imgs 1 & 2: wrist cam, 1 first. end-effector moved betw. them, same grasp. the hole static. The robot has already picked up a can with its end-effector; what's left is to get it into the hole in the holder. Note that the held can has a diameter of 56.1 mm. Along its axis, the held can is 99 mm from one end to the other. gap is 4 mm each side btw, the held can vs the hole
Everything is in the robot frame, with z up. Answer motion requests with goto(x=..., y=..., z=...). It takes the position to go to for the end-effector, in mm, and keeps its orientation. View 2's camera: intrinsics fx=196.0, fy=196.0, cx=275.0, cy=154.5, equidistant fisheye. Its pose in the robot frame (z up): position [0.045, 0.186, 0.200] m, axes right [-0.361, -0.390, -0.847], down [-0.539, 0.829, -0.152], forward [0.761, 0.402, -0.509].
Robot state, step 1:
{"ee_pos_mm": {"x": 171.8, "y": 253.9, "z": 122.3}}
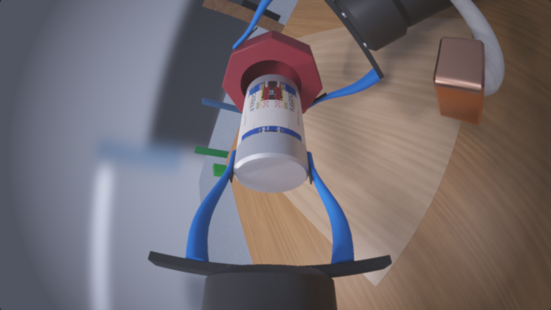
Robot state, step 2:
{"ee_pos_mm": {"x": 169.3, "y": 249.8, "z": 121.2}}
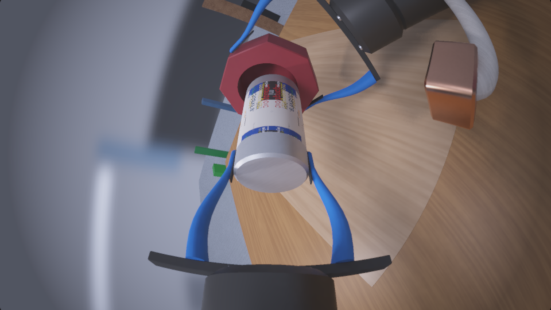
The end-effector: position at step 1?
{"x": 171.8, "y": 253.9, "z": 122.3}
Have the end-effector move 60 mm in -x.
goto(x=109.3, y=249.8, z=121.2)
